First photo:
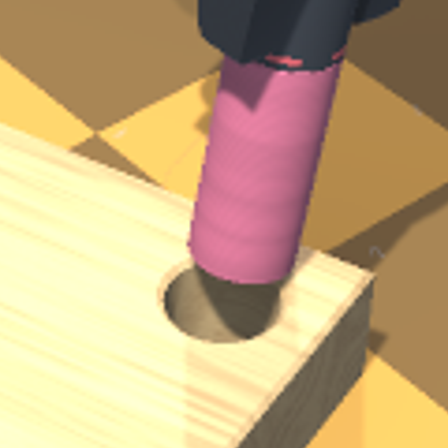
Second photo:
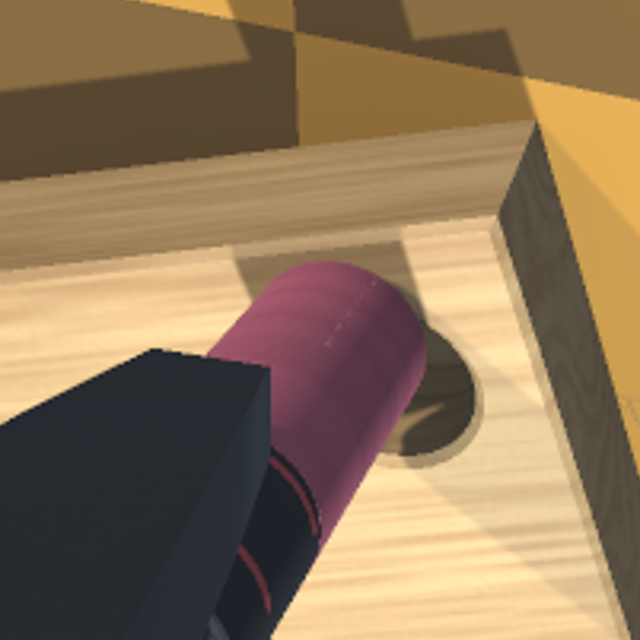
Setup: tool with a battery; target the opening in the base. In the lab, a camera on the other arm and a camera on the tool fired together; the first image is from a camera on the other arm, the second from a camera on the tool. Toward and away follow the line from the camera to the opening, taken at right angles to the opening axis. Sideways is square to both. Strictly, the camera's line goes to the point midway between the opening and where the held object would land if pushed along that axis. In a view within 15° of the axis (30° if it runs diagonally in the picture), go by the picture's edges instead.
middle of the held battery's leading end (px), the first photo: [241, 253]
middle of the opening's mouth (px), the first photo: [222, 296]
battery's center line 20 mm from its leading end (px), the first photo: [268, 124]
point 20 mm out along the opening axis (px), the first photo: [228, 179]
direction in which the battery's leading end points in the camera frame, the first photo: [-0.11, 0.77, 0.63]
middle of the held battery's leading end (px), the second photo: [341, 340]
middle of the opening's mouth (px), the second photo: [386, 391]
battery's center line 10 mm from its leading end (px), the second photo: [307, 387]
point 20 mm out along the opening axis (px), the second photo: [323, 531]
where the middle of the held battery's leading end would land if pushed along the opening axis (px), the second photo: [348, 328]
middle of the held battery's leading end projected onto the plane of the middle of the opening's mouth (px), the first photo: [240, 264]
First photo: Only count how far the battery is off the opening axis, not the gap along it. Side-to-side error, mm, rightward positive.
2.1 mm
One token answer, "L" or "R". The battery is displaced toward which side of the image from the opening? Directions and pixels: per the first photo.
R
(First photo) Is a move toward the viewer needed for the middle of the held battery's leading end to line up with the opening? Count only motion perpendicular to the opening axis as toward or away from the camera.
yes
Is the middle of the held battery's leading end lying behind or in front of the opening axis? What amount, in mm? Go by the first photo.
6.3 mm behind
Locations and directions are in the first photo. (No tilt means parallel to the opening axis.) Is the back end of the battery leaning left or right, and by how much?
Right, 7°
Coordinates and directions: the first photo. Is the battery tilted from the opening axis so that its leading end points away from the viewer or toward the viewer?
toward
